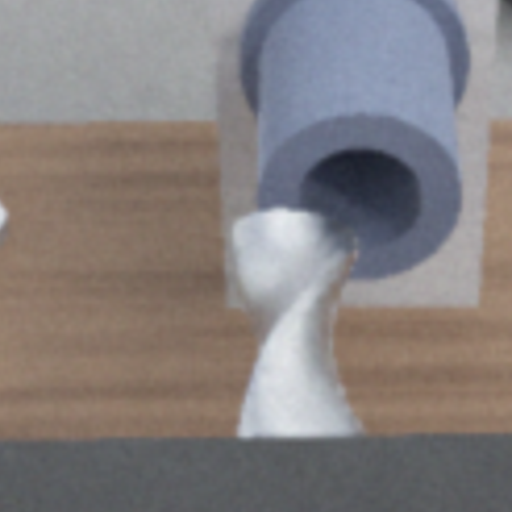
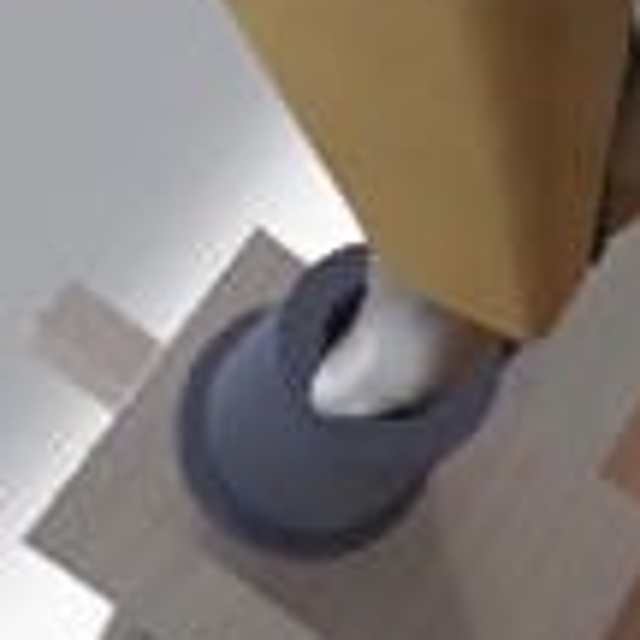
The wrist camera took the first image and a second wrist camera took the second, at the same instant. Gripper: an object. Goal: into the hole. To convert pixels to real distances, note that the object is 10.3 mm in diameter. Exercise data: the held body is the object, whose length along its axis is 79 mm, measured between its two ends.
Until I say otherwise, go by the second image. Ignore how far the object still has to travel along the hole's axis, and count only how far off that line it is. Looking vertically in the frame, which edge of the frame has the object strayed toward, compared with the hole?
The bottom edge
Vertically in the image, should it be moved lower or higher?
Higher
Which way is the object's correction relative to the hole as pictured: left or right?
Right
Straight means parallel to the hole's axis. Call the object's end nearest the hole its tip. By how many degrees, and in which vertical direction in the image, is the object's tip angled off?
2° down
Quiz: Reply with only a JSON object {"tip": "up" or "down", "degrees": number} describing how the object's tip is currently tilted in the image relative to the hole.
{"tip": "down", "degrees": 2}
